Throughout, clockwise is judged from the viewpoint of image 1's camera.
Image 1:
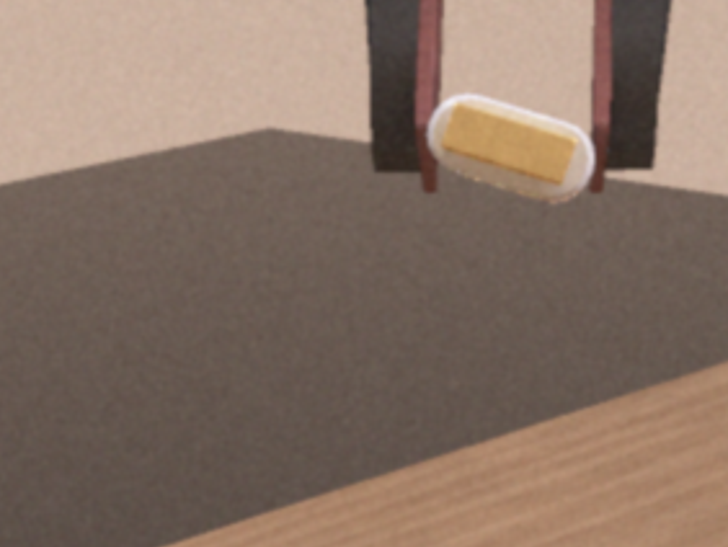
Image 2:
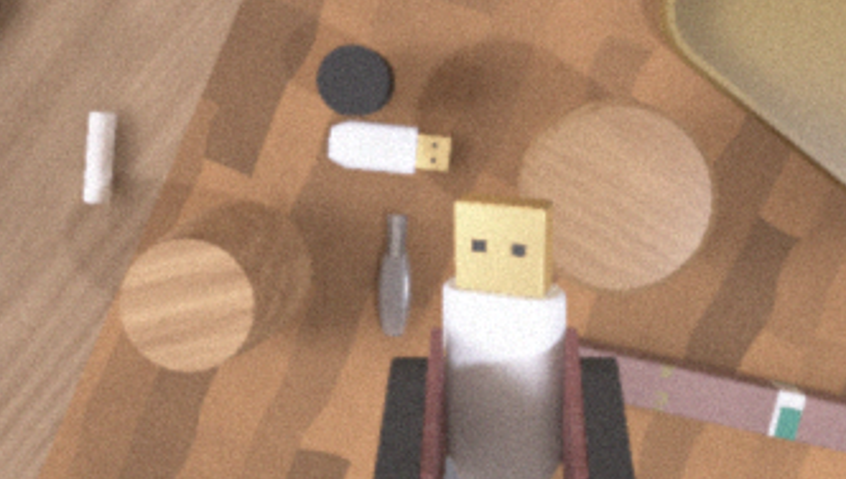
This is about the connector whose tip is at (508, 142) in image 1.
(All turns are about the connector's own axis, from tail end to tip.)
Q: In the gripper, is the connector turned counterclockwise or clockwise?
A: clockwise
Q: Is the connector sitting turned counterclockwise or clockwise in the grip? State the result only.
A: clockwise
